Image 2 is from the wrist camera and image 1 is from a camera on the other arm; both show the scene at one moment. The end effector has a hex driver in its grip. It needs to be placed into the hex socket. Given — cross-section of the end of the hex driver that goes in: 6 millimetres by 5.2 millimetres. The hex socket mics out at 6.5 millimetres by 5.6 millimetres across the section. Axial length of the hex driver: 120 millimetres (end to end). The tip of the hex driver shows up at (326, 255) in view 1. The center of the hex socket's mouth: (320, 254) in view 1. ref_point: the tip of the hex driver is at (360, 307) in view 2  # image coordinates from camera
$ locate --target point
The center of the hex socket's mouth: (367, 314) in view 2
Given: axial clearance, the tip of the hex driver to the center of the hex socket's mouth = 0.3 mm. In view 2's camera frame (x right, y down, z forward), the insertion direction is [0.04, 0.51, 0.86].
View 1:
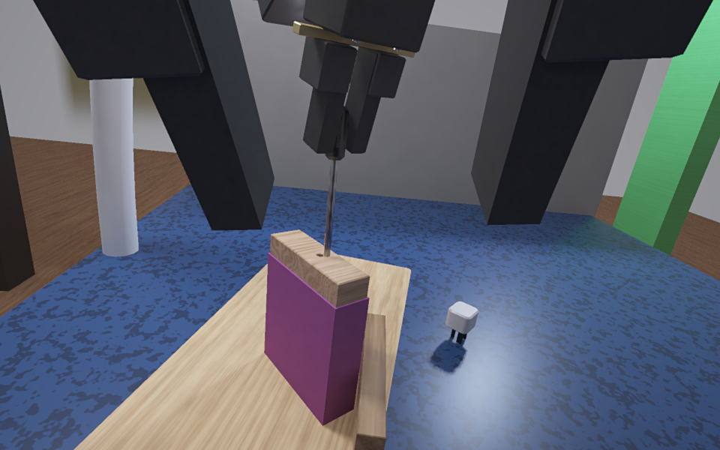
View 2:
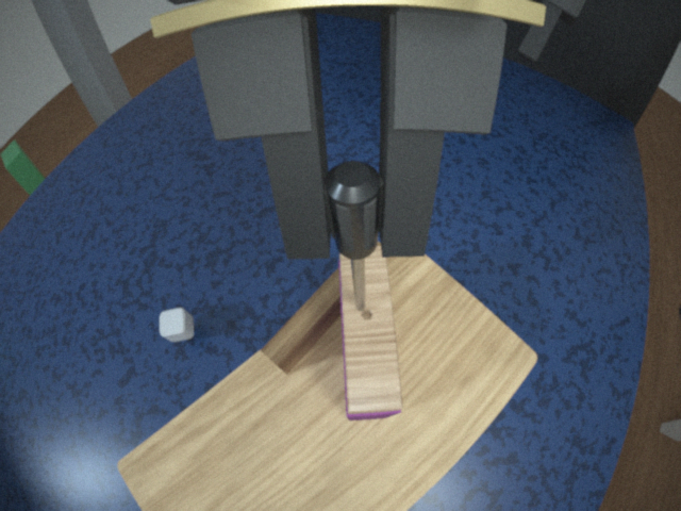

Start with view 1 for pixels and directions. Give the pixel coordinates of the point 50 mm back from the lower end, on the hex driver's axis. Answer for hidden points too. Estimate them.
(331, 197)
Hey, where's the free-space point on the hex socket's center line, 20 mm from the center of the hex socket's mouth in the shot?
(322, 232)
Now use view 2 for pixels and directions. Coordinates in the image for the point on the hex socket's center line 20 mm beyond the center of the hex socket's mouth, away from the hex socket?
(368, 301)
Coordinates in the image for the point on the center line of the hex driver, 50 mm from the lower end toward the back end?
(358, 275)
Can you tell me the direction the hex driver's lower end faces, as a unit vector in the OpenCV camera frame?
[0.07, 0.44, 0.89]
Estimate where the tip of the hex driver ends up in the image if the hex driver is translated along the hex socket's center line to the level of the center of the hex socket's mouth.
(360, 307)
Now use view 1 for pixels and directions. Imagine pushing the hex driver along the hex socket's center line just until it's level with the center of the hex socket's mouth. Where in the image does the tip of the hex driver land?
(326, 256)
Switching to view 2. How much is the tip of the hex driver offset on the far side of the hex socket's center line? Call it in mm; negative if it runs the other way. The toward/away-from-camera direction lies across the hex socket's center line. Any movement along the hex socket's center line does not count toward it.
4
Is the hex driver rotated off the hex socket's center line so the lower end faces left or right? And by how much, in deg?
right, 1°
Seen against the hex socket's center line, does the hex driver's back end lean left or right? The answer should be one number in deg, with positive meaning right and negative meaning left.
-1
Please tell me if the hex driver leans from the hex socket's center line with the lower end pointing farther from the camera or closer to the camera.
farther
